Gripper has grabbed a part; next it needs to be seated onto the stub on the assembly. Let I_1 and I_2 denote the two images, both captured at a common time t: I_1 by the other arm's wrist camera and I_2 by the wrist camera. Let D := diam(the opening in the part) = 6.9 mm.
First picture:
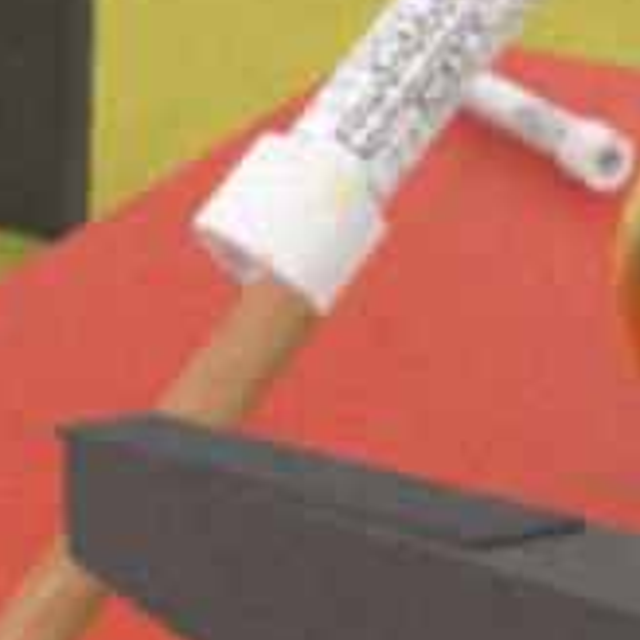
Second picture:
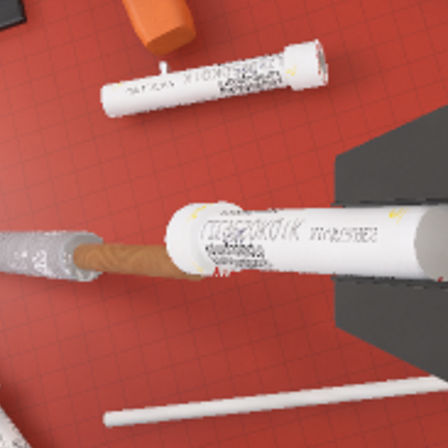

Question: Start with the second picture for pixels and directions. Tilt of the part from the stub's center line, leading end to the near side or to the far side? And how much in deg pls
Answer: 0°
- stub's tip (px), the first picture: [292, 297]
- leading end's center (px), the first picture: [254, 273]
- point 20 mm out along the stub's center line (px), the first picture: [431, 115]
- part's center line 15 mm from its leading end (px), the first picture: [358, 139]
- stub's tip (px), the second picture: [196, 263]
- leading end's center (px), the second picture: [197, 238]
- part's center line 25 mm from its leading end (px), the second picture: [267, 240]
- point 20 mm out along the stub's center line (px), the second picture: [250, 266]
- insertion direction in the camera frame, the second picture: [-0.61, 0.00, 0.79]
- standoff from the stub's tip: 0.1 mm
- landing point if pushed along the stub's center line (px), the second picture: [197, 238]
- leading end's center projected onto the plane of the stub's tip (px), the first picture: [253, 275]
